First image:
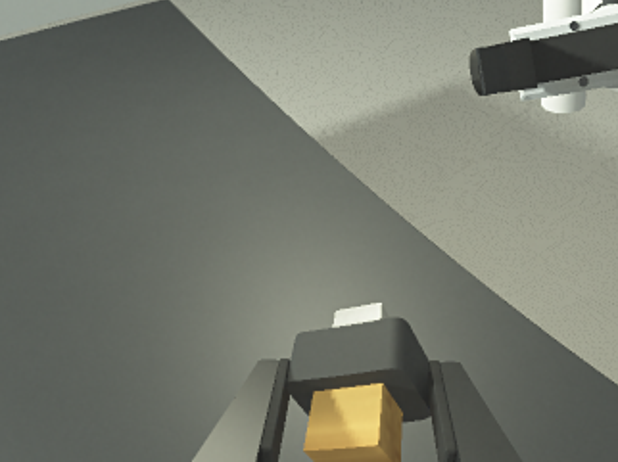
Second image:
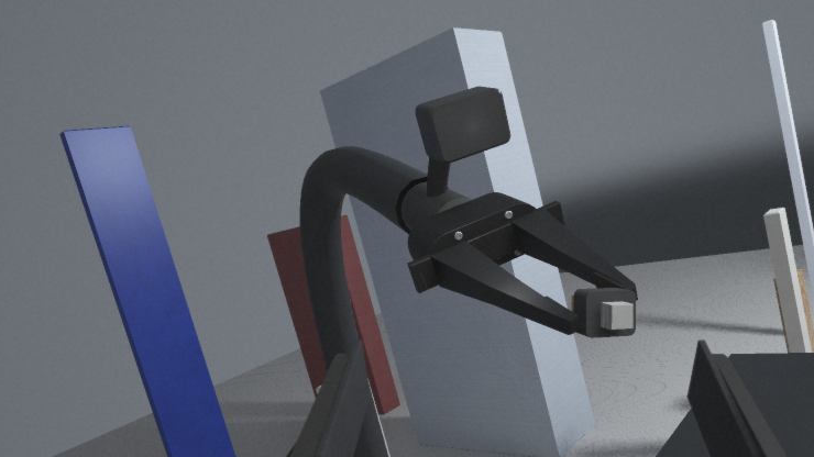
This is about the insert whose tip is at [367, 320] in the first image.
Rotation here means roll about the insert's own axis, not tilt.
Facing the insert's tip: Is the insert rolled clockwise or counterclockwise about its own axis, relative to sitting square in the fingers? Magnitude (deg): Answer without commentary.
22 degrees clockwise

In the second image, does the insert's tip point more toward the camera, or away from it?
Toward

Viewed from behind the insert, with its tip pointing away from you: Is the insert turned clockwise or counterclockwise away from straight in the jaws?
Counterclockwise

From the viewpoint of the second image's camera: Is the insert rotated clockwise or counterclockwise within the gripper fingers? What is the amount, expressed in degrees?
22 degrees clockwise

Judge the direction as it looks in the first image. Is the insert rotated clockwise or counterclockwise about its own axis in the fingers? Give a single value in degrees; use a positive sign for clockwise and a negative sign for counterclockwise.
-22
